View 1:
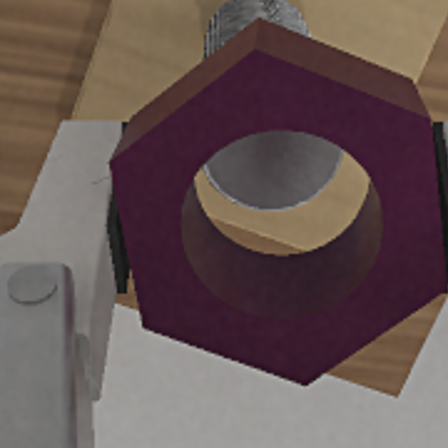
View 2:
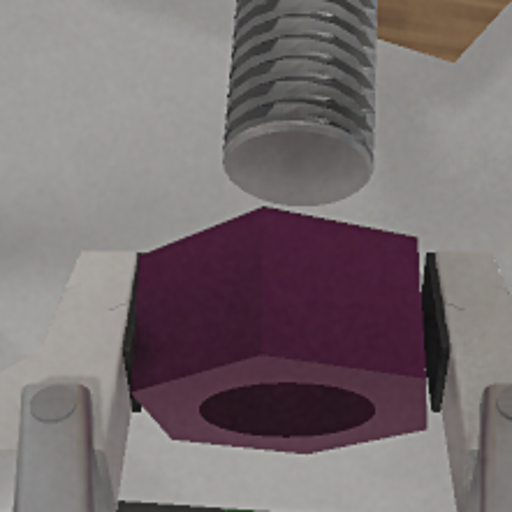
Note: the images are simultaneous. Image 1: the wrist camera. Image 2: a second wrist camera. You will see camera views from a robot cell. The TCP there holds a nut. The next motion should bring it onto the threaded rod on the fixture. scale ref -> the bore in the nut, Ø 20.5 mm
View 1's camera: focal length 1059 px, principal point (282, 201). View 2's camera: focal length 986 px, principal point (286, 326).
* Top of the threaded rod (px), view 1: (271, 143)
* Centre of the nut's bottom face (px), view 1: (282, 173)
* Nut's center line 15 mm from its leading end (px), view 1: (281, 220)
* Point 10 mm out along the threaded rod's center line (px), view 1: (275, 167)
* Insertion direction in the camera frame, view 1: [-0.05, -0.34, 0.94]
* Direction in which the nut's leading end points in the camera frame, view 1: [0.00, -0.34, 0.94]
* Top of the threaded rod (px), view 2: (297, 171)
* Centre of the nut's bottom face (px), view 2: (287, 279)
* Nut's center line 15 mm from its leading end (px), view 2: (287, 395)
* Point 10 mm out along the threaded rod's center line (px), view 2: (293, 240)
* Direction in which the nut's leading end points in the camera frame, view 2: [0.00, -0.92, 0.39]
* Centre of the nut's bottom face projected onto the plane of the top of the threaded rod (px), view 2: (293, 174)
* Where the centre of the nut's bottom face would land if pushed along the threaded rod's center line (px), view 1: (276, 137)
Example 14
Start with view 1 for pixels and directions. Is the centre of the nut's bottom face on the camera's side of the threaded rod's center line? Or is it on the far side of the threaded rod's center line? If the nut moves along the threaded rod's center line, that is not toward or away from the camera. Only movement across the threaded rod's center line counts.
Camera's side
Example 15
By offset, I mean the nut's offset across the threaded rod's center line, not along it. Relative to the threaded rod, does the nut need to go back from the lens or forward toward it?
Back from the lens, 1 mm.
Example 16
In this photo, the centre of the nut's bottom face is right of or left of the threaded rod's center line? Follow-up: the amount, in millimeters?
Right, 1 mm
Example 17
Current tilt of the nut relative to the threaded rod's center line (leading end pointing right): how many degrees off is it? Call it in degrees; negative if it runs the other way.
3
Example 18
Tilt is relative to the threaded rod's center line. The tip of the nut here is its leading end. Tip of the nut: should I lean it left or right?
Left.
